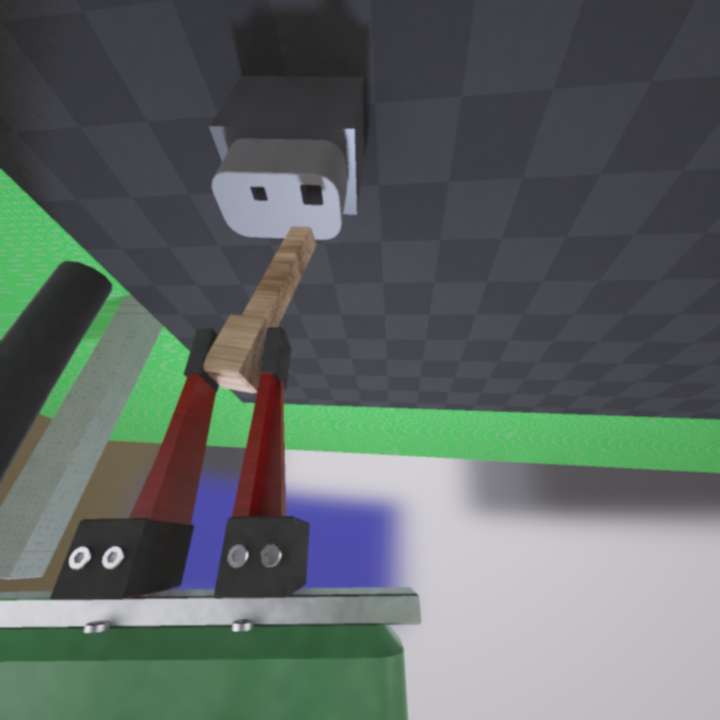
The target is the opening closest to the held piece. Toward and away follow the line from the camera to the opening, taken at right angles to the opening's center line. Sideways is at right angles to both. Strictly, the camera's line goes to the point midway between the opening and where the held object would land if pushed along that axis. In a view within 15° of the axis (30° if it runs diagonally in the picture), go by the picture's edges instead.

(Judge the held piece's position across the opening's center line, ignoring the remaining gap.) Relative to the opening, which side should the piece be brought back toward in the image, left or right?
Left

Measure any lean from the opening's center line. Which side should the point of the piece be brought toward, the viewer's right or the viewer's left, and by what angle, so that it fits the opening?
The viewer's left, 9°

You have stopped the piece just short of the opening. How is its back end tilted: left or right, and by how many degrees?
Left, 9°

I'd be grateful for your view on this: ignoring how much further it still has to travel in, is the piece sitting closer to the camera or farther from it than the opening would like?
farther

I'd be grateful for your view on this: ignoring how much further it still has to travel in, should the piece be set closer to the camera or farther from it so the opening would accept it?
closer

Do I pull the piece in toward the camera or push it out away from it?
Pull it in toward the camera, 2.6 mm.

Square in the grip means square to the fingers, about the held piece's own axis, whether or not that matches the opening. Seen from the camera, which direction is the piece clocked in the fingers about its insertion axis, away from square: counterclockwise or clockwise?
counterclockwise

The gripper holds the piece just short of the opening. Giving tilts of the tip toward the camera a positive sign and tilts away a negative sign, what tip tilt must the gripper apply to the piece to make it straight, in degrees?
-3°

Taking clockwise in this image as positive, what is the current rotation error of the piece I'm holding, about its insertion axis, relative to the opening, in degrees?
-8°

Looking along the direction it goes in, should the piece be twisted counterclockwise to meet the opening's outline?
No.
